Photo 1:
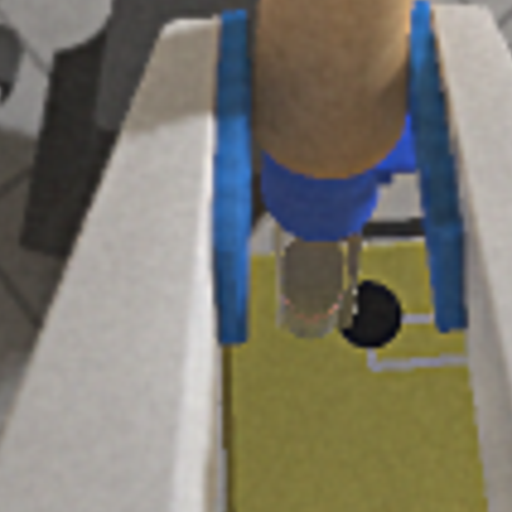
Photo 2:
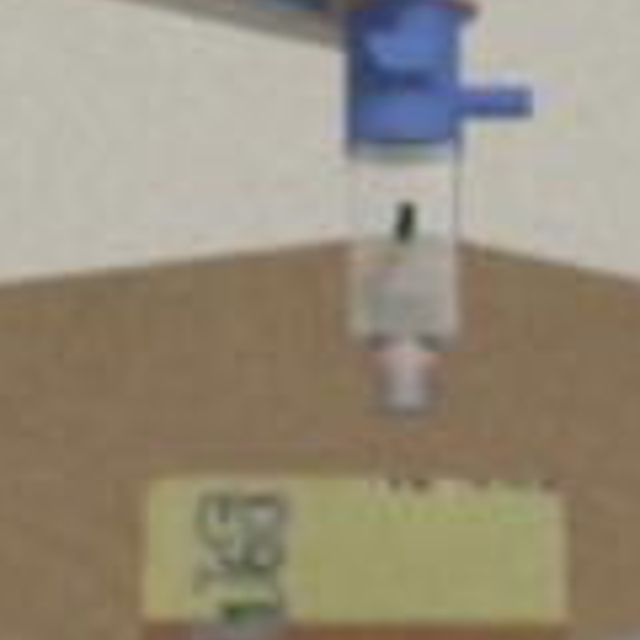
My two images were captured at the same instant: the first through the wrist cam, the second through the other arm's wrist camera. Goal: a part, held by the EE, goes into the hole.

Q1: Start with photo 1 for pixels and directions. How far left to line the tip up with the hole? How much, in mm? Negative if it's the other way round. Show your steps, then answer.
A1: Tip at (309,311), hole at (368,314)
Gap along the axis ≈ 7.4 mm
Pushed straight in, it lands at (312,353)
Its miss has a component of 57.8 px left
Scale that way ≈ 11.7 px/mm
Offset = 57.8 / 11.7 = 4.9 mm
Final answer: -4.9

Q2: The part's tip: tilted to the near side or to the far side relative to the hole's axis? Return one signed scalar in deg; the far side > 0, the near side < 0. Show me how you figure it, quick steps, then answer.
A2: If it were straight, the part would be seen about 26° from end-on
It's seen about 26° from end-on
Its rear end leans 26 - 26 = 0°
Final answer: 0

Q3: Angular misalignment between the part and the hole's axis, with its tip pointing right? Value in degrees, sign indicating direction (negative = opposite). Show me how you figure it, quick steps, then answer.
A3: Tip at (309,311)
30 mm back along its center line: (326,105)
If it were straight, that would be at (294,109)
The difference has a component of 32.7 px right
At about 13.96 px/mm, that's 32.7 / 13.96 = 2.3 mm
Its rear end leans asin(2.3 / 30) = 4° that way, so its tip points left
Final answer: -4

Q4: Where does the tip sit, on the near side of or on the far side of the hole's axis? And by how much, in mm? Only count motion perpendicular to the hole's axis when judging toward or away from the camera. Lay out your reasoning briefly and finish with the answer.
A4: Photo 1: tip at (309,311), hole at (368,314)
Photo 2: tip at (402,412), hole at (446,505)
Let g be the gap along the axis, d the offset away from photo 1's camera, and s the offset to the right in photo 1
s ≈ -4.9 mm
In photo 1 it looks 0.3 mm out along the axis: 0.43 g + 0.9 d + 0.03 s = 0.3
In photo 2 it looks 6.7 mm out along the axis: 0.99 g + 0.14 s = 6.7
Solving: g = 7.5 mm, d = -3.1 mm
Final answer: 3.1 mm to the near side

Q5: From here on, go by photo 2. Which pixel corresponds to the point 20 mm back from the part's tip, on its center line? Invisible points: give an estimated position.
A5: (403,145)

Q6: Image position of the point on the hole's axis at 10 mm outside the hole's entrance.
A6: (445,363)

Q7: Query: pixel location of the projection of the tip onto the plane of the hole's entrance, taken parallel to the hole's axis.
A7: (403,515)

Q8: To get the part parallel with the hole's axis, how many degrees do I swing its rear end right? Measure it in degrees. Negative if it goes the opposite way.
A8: 0

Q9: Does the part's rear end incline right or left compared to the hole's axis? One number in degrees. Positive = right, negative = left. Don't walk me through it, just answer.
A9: 0
